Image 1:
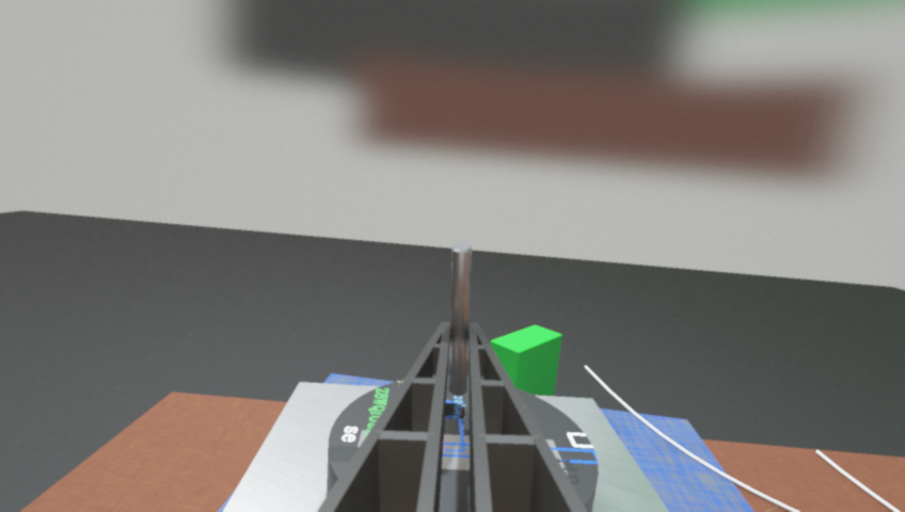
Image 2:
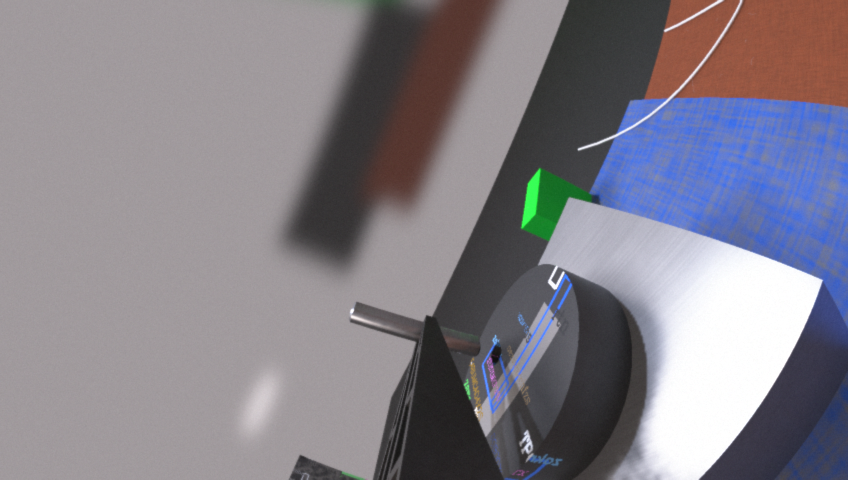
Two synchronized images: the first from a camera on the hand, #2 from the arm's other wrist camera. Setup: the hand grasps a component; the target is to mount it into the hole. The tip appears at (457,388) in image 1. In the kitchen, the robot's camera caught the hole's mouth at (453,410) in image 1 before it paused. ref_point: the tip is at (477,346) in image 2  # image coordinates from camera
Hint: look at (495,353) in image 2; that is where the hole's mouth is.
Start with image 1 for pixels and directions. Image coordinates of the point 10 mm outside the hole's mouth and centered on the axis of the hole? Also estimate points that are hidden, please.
(455,388)
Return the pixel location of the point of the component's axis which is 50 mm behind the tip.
(461,274)
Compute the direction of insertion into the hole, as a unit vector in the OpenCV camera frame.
[-0.08, 0.98, 0.20]
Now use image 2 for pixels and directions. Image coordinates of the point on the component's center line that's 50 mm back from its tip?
(375,318)
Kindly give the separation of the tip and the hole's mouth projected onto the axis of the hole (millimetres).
10.4 mm
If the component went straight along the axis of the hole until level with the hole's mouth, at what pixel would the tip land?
(496,353)
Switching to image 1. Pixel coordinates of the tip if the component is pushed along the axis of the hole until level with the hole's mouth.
(455,411)
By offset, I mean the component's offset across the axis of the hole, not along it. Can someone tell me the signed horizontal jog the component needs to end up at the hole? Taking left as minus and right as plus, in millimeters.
-0.9 mm
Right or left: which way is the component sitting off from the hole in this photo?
right
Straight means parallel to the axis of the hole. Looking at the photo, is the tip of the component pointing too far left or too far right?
It's pointing too far right.
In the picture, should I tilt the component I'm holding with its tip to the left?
Yes
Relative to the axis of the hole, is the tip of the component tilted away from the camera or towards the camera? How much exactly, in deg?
Away, 4°
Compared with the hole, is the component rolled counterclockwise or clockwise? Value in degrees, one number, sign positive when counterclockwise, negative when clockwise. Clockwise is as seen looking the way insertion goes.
-4
